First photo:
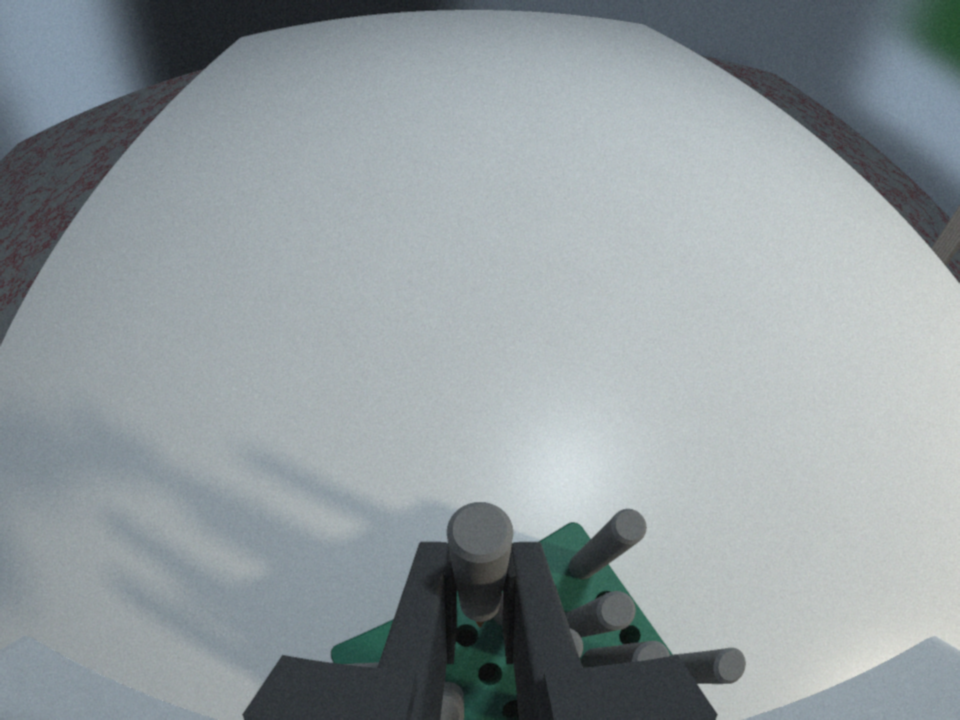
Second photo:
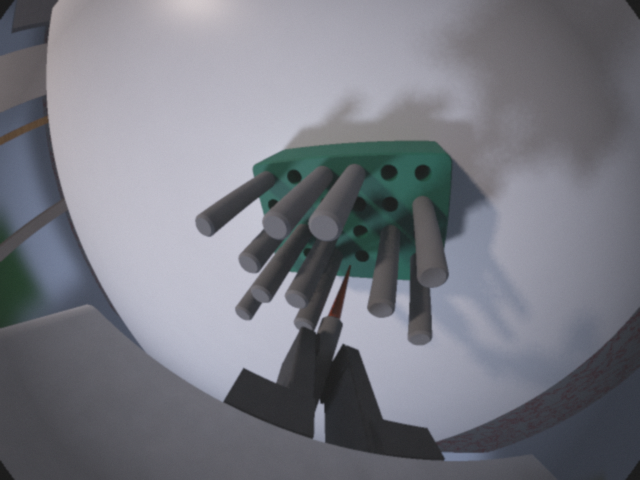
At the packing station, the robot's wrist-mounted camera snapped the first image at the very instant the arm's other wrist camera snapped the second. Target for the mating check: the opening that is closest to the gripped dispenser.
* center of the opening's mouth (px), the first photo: (466, 635)
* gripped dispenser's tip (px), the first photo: (480, 625)
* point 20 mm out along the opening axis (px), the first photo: (466, 632)
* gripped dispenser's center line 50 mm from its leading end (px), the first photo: (480, 592)
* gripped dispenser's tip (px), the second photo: (350, 265)
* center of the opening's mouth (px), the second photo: (362, 256)
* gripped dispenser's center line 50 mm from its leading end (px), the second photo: (324, 345)
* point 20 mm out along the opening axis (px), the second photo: (356, 278)
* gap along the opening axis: 9 mm
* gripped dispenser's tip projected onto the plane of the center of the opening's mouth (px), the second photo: (353, 256)
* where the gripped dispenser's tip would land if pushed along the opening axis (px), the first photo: (479, 627)

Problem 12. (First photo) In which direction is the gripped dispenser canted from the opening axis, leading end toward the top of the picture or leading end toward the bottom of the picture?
down

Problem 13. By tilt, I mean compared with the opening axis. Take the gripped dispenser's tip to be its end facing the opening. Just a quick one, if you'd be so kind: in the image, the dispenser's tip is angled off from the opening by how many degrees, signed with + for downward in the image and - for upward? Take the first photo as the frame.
+6°

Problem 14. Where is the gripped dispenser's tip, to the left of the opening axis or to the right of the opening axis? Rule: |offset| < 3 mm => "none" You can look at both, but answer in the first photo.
right

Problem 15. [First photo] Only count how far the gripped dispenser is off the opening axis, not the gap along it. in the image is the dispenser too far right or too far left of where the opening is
too far right

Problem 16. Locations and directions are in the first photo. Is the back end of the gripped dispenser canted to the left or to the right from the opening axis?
left

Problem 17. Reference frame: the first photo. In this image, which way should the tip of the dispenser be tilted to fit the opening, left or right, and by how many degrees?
Left, 2 degrees

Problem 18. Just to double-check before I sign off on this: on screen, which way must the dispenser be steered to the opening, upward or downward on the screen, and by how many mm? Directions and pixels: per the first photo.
Downward, 3 mm

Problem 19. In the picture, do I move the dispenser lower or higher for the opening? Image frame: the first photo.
Move it lower in the picture.
